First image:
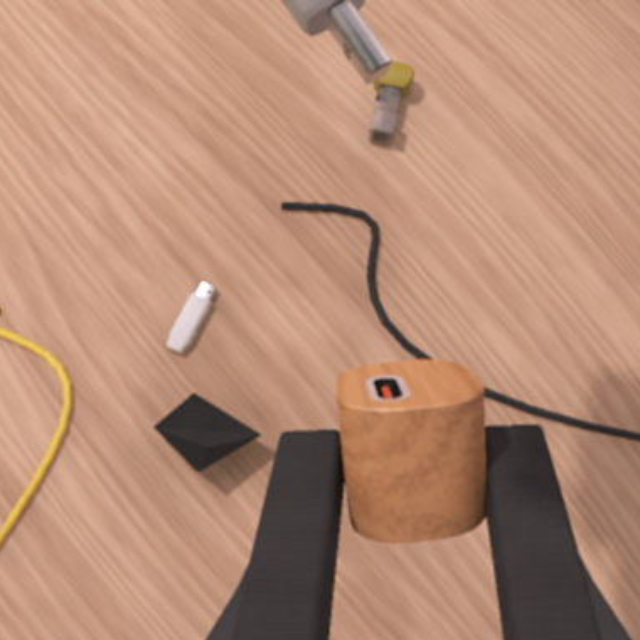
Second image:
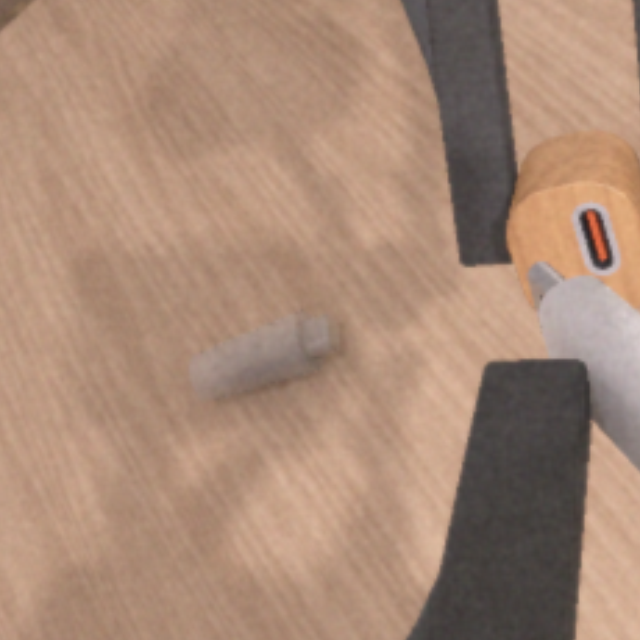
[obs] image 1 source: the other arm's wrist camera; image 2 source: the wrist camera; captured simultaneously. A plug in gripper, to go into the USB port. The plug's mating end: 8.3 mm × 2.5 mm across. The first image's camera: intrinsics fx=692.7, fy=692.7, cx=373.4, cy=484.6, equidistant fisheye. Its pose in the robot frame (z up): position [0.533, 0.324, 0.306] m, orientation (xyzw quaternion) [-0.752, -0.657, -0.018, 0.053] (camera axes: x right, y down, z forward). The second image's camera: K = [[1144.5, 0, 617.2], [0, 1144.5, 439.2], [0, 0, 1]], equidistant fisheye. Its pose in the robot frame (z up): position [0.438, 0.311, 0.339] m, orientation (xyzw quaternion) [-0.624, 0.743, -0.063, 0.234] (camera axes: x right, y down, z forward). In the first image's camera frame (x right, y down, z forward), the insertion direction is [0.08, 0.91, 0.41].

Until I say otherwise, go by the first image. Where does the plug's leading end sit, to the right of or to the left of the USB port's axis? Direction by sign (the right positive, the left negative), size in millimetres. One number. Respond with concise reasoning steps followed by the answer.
Tip at (379, 74), USB port at (387, 388)
Gap along the axis ≈ 33.2 mm
Pushed straight in, it lands at (404, 421)
Its miss has a component of 15.0 px to the right
Scale that way ≈ 9.42 px/mm
Offset = 15.0 / 9.42 = 1.6 mm
=> 1.6
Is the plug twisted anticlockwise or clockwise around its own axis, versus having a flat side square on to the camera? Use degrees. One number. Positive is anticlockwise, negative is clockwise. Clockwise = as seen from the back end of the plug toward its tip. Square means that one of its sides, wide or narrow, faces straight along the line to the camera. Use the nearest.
7
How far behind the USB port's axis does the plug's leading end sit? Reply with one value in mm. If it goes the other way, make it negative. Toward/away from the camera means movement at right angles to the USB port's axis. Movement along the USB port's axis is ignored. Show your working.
The first image: tip at (379, 74), USB port at (387, 388)
The second image: tip at (546, 300), USB port at (596, 239)
Let g be the gap along the axis, d the offset away from the first image's camera, and s the offset to the right in the first image
s ≈ 1.6 mm
In the first image it looks 28.4 mm out along the axis: 0.96 g + 0.29 d = 28.4
In the second image it looks 5.9 mm out along the axis: 0.48 g + 0.86 d + 0.19 s = 5.9
Solving: g = 33.2 mm, d = -12.0 mm
=> -12.0
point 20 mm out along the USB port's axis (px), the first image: (373, 212)
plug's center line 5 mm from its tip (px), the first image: (348, 30)
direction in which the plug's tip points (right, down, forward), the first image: [0.54, 0.75, 0.39]
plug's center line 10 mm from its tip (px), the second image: (592, 345)
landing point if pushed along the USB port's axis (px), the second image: (568, 151)
